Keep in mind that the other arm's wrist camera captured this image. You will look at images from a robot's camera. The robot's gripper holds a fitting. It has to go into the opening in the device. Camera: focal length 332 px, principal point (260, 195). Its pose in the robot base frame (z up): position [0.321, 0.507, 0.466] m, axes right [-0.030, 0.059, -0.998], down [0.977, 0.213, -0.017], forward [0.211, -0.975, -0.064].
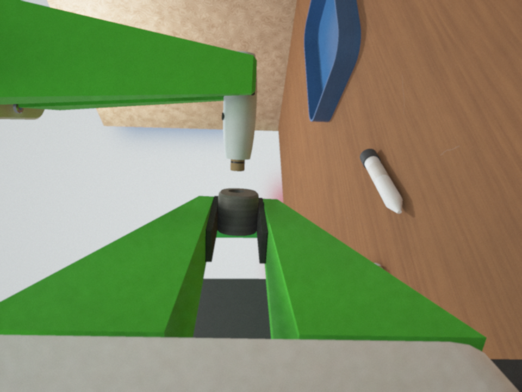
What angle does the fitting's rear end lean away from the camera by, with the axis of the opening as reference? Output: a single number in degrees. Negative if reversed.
0

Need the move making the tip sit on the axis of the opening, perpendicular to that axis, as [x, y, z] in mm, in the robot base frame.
[0.0, 0.0, 0.0]

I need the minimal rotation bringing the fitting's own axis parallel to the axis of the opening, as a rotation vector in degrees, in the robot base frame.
[0, 0, 0]

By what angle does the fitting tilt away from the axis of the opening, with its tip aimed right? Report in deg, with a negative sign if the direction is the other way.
0

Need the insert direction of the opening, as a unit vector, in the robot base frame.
[1.00, 0.00, 0.03]
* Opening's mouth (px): (236, 191)
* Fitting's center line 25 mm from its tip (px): (239, 108)
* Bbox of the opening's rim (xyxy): [228, 189, 244, 192]
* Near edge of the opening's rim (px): (236, 192)
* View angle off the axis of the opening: 79 degrees
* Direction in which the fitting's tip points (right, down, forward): [-0.06, 0.98, 0.21]
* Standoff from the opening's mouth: 0.0088 m
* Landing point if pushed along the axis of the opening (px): (236, 191)
